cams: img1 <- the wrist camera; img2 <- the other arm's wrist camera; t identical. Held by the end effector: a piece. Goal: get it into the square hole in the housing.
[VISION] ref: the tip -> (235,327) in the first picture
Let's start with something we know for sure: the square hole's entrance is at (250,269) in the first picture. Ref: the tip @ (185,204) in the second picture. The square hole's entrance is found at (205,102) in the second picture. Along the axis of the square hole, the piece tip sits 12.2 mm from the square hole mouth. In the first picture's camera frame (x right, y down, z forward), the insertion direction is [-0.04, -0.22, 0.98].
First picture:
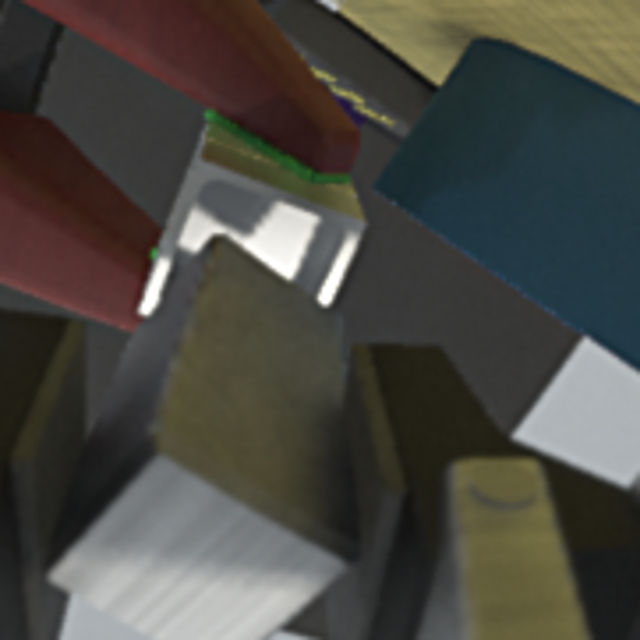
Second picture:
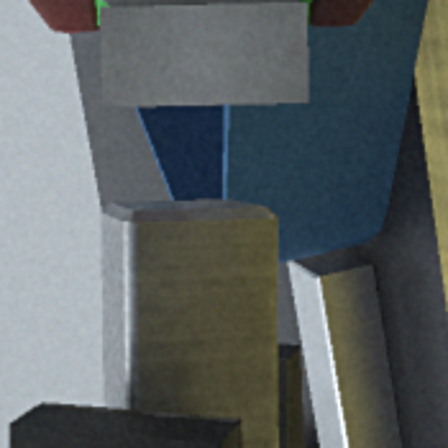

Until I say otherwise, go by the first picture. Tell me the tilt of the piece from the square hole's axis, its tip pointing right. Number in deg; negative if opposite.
3

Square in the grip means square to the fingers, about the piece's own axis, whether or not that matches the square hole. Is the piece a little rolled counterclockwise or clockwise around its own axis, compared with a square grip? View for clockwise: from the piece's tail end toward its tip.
clockwise

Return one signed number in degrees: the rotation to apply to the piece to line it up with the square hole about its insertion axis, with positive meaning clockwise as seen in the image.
-15

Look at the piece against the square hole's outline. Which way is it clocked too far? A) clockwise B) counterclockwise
A

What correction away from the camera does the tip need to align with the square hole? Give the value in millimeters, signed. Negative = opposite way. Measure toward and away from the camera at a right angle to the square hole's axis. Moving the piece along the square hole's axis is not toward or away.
-2.2

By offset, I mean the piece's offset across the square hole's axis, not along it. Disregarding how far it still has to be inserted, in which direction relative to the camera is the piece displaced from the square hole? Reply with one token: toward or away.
away
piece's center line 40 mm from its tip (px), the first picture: (194,561)
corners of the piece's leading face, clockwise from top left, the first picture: (220,237), (332,316), (250,408), (141,336)
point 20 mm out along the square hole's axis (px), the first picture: (249,342)
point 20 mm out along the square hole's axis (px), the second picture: (208,267)
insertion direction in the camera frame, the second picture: [-0.02, -0.99, -0.13]
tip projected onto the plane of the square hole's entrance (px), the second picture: (183,102)
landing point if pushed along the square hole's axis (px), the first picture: (237,284)

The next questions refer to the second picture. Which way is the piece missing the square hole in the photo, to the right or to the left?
It's missing it to the left.

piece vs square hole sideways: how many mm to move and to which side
2.6 mm, right
